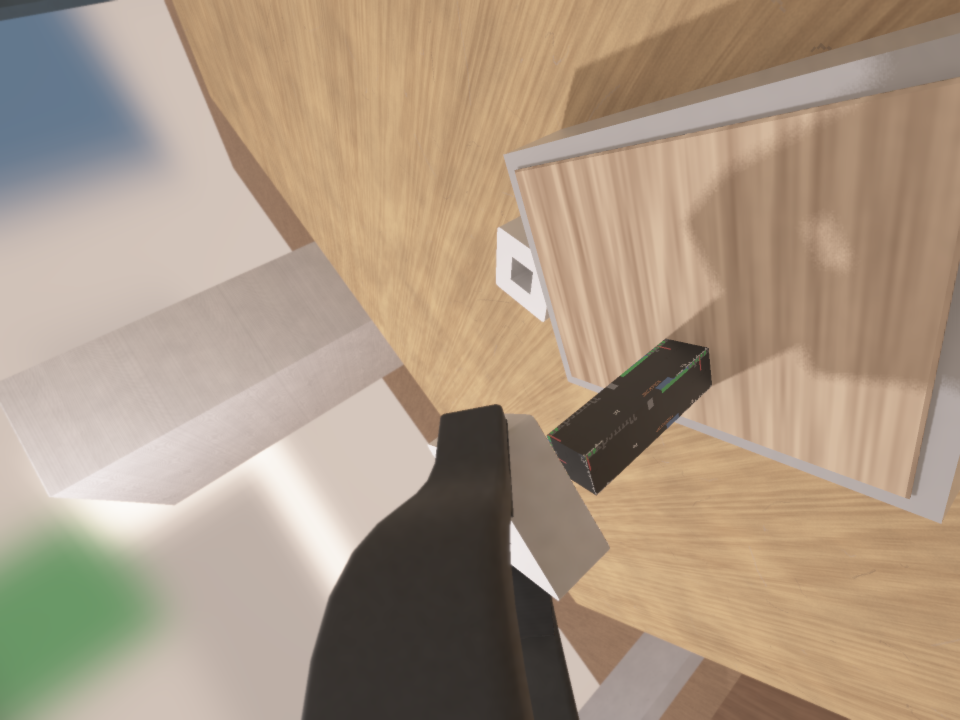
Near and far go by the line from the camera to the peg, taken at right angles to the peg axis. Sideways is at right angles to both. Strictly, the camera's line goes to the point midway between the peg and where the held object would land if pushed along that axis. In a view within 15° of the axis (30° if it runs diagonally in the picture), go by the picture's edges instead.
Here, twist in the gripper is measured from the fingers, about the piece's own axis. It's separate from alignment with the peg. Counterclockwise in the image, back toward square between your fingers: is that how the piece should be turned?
No
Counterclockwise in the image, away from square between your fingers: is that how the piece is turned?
Yes
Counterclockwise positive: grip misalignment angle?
+30°
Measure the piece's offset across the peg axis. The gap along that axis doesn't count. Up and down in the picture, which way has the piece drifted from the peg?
Up
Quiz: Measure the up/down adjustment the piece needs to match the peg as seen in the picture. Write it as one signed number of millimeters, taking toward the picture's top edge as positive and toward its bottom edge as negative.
-6.1 mm
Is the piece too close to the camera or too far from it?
Too far
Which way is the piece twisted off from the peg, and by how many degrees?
Counterclockwise, 22°
